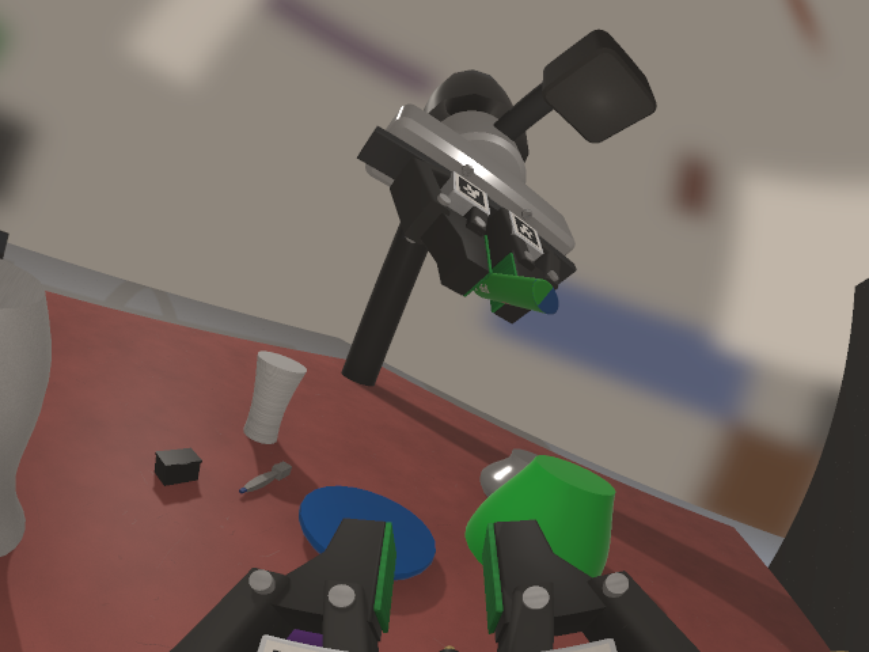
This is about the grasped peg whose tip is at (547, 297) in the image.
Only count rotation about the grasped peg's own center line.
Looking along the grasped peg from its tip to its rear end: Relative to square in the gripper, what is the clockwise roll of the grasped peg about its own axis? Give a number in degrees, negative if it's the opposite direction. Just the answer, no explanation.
18
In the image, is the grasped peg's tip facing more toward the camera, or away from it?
Toward
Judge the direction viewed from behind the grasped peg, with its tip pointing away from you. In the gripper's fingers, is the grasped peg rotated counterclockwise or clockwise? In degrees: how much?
Counterclockwise, 18°
